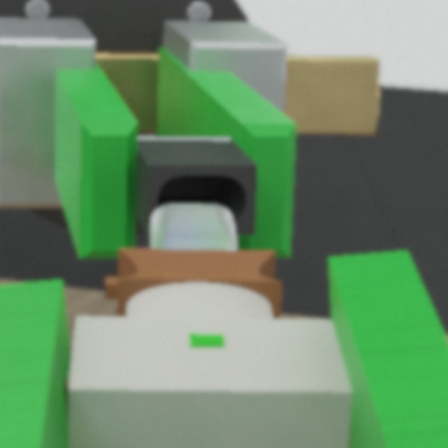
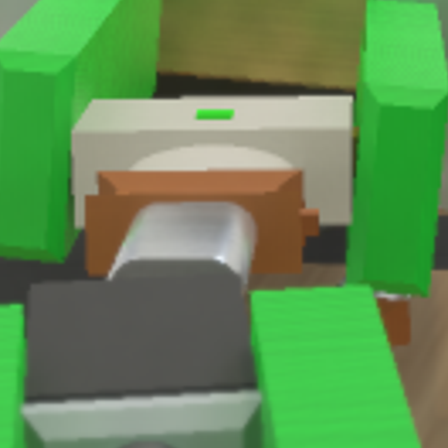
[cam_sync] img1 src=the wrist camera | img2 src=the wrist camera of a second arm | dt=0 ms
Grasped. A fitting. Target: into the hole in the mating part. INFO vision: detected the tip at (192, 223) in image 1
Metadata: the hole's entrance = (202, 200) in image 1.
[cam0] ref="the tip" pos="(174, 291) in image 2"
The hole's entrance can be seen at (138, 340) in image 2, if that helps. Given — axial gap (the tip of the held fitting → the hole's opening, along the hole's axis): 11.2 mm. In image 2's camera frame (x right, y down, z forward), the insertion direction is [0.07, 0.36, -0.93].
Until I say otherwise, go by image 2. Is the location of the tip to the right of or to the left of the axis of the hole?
Right
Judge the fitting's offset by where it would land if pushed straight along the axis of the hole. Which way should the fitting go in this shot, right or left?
It should go left.
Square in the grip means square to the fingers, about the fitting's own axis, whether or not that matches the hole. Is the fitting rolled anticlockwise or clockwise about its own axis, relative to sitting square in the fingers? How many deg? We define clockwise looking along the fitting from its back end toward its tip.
Clockwise, 6°
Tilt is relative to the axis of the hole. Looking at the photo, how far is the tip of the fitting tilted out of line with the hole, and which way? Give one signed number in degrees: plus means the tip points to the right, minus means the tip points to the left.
-6°
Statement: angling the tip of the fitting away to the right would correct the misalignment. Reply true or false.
true
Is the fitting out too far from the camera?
Yes
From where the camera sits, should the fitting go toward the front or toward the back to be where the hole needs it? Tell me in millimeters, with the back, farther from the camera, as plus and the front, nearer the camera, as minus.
-1 mm
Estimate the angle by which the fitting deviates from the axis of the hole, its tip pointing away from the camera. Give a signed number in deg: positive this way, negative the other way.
-7
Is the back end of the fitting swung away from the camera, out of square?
Yes
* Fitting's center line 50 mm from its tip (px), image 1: (205, 390)
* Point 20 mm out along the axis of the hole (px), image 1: (226, 233)
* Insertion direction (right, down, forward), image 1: [-0.17, -0.23, 0.96]
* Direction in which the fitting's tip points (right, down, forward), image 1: [-0.06, -0.35, 0.94]
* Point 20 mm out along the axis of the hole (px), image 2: (133, 246)
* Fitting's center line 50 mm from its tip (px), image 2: (217, 161)
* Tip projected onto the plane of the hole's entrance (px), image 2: (180, 346)
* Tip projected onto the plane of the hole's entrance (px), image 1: (180, 205)
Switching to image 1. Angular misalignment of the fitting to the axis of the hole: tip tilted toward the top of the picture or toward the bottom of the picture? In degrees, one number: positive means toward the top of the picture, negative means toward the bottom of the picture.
+7
